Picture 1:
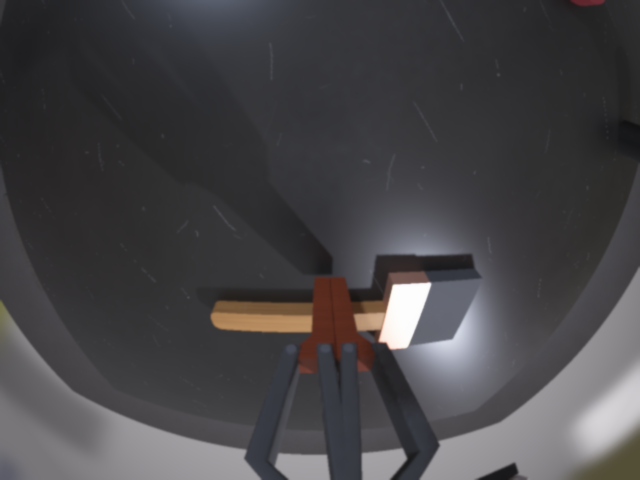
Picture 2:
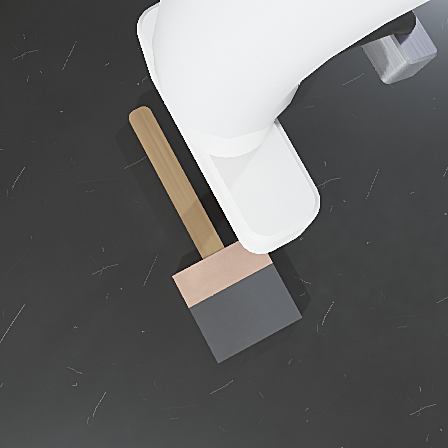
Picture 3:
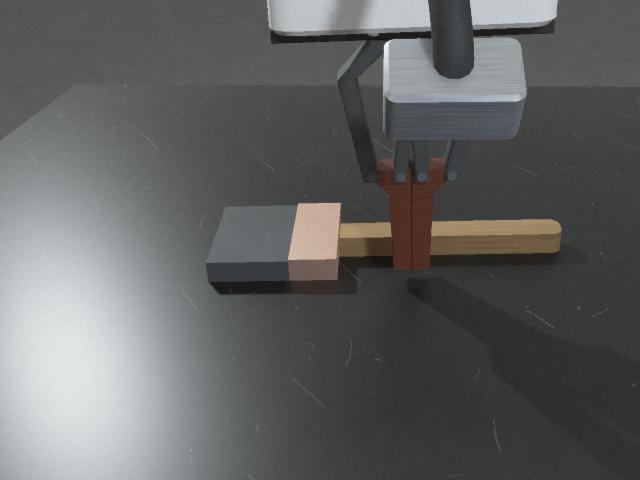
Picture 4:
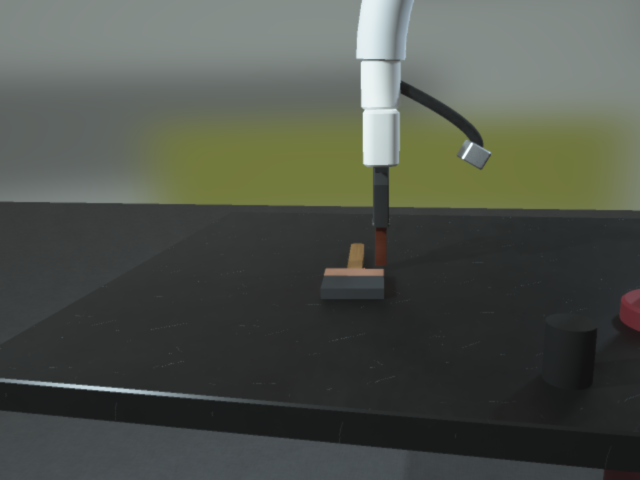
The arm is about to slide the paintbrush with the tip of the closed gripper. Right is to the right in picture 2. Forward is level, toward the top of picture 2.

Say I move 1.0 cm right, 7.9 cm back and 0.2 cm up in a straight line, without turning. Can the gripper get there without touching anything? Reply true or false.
false
